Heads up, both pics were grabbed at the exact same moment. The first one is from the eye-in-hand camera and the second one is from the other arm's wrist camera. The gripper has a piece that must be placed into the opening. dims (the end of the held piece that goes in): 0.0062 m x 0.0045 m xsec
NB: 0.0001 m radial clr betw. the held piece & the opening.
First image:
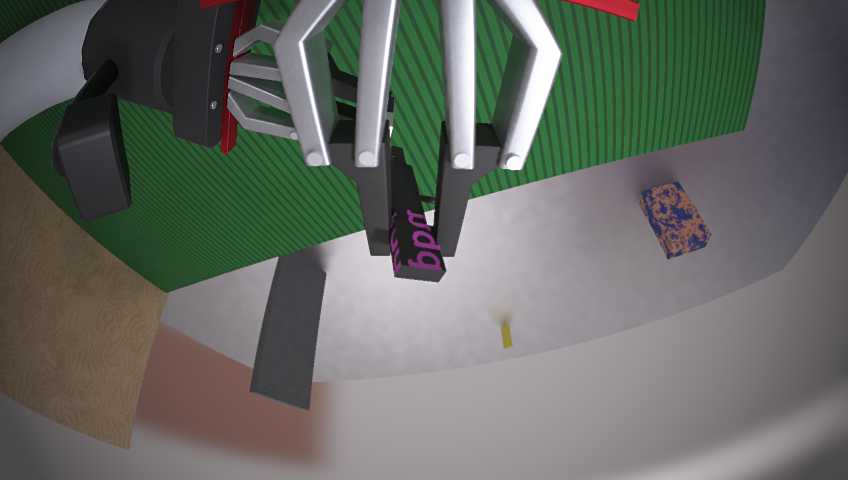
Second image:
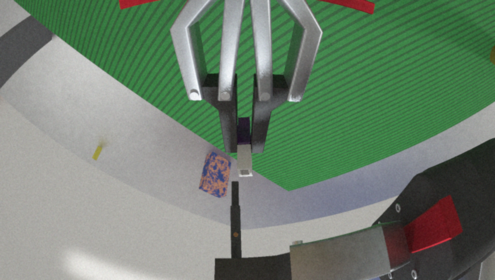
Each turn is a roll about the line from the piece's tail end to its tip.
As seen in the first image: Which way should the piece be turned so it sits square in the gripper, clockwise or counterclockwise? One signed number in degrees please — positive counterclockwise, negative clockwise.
21

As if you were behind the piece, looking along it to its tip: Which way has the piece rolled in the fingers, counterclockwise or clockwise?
Clockwise

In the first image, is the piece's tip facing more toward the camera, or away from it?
Away
